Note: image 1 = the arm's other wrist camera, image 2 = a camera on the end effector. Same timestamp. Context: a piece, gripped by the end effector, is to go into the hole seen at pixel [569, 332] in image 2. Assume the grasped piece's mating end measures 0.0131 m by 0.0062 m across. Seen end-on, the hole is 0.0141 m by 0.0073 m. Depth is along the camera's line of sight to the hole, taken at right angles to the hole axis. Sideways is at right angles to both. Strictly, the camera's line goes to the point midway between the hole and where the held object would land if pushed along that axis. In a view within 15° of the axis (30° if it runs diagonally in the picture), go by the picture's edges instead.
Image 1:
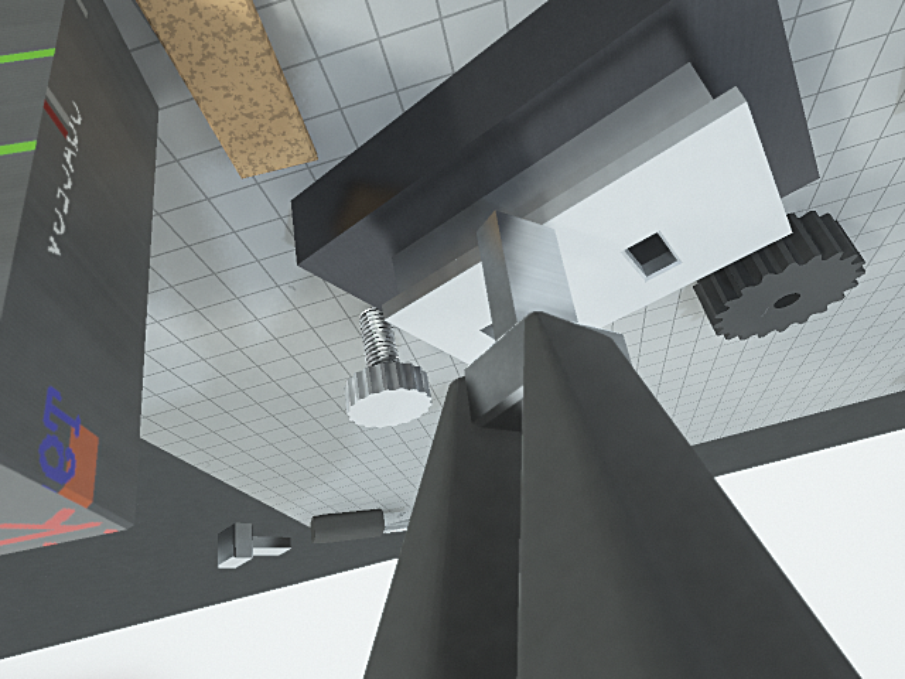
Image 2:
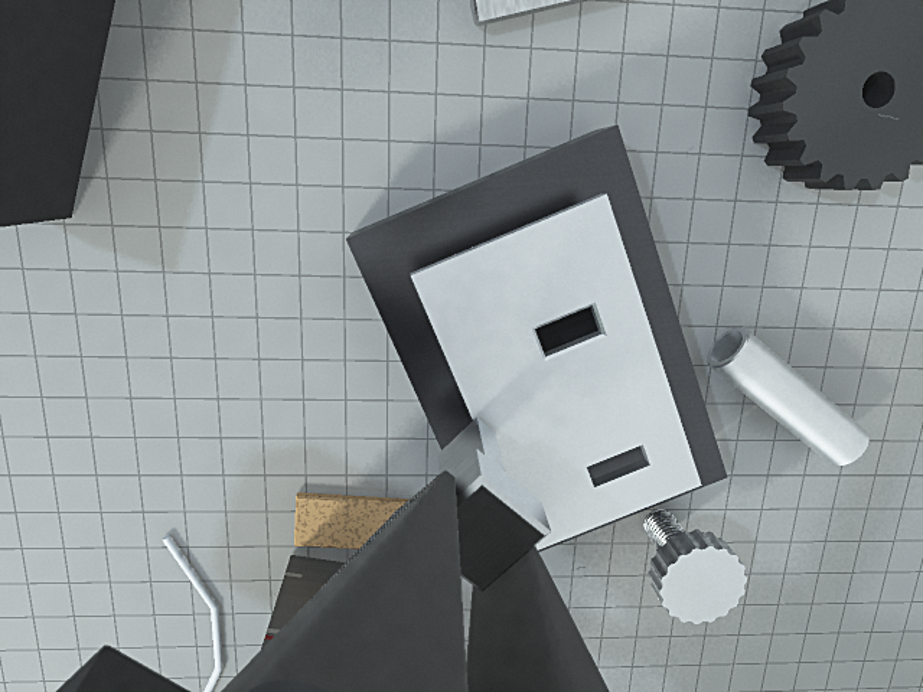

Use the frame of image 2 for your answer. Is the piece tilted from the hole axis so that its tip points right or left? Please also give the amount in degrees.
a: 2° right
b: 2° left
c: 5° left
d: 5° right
a
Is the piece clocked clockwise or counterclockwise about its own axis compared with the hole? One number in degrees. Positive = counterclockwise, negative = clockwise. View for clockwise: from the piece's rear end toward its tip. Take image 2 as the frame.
+24
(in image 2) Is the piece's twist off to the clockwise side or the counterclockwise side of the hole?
counterclockwise
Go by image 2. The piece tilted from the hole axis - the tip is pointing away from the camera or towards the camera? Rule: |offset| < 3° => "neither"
Towards
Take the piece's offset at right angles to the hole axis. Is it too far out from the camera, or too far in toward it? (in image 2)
Too far out from the camera, 13.4 mm.
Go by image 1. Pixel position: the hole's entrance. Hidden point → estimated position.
(652, 257)
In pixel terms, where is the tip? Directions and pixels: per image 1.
(515, 230)
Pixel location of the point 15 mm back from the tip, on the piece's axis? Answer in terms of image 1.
(530, 299)
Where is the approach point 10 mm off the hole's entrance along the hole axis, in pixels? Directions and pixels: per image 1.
(670, 296)
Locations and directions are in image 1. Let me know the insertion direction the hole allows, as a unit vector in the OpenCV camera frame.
[-0.20, -0.84, 0.50]
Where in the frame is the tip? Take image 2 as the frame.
(466, 443)
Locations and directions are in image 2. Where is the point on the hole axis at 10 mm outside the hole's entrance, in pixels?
(580, 343)
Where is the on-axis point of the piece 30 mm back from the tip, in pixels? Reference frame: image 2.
(479, 520)
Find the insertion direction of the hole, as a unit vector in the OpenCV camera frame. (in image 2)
[-0.07, -0.27, 0.96]
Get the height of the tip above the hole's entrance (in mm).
0.7 mm
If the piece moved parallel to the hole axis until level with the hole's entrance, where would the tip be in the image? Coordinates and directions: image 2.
(466, 442)
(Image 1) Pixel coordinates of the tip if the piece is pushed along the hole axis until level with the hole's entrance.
(514, 227)
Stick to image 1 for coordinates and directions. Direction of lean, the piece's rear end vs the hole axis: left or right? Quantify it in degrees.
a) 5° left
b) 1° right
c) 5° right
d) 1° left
a
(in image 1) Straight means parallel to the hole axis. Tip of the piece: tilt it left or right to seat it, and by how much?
Left by 5°
